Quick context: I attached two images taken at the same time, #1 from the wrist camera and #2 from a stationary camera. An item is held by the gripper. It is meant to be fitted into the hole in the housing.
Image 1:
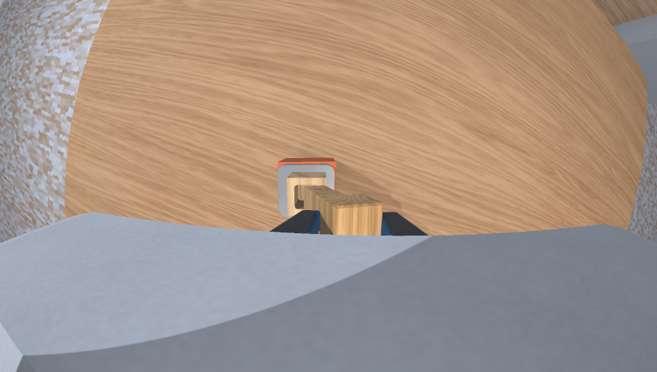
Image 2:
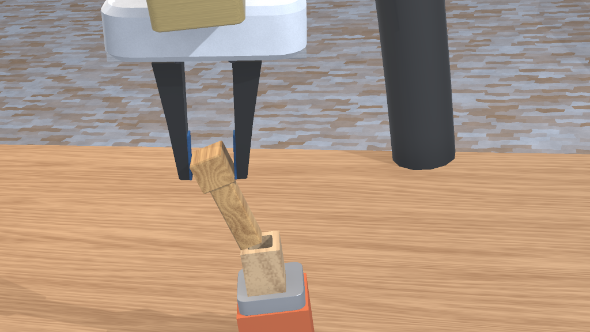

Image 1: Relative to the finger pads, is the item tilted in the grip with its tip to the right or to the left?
Left
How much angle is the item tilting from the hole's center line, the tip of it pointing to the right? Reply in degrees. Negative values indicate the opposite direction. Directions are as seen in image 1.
-15.9
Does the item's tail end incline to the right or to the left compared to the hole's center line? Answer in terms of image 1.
Right
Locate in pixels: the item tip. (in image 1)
[315, 197]
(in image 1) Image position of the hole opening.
[306, 197]
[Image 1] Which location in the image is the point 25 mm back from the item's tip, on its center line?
[325, 205]
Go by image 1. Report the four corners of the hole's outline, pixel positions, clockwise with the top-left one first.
[294, 185], [318, 184], [319, 209], [294, 209]
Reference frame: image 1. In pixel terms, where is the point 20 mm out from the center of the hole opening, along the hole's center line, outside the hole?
[304, 203]
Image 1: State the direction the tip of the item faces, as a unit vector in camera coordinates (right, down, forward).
[-0.30, -0.15, 0.94]
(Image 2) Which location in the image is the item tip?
[251, 240]
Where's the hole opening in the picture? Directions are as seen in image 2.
[260, 242]
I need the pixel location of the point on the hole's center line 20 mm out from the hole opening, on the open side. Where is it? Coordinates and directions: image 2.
[256, 218]
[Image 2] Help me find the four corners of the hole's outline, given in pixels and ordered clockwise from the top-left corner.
[248, 237], [272, 234], [272, 247], [247, 250]
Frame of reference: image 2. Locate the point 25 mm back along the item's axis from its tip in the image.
[236, 212]
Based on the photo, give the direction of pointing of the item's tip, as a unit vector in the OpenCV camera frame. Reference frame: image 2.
[0.39, 0.82, 0.42]
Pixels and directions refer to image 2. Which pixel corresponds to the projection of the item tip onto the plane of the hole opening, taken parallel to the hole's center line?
[251, 243]
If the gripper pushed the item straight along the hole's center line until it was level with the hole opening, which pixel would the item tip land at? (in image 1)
[315, 196]
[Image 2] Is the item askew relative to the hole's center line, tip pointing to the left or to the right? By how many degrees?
15.9° right
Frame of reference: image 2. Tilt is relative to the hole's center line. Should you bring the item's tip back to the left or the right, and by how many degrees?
The left, 15.9°
